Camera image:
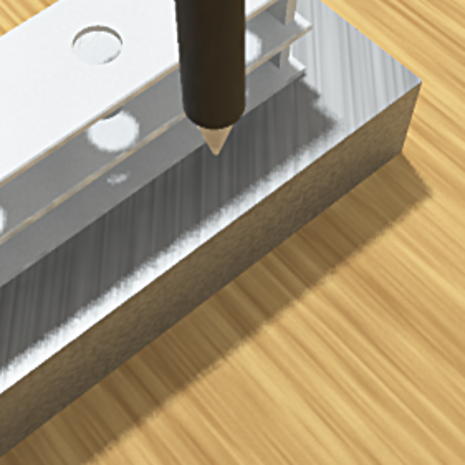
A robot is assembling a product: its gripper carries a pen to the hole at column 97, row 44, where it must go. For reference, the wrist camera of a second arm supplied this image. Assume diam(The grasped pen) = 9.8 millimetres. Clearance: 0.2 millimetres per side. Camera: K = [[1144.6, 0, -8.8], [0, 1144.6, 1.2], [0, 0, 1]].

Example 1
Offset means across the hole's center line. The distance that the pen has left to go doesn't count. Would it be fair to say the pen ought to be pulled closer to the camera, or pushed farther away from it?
pushed
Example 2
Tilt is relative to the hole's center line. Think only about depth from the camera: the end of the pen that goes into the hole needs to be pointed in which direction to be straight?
Toward the camera
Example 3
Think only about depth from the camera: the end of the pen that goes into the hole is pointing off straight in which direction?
Away from the camera
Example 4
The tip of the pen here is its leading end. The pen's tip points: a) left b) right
b
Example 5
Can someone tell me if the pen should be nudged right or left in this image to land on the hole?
It should be nudged left.
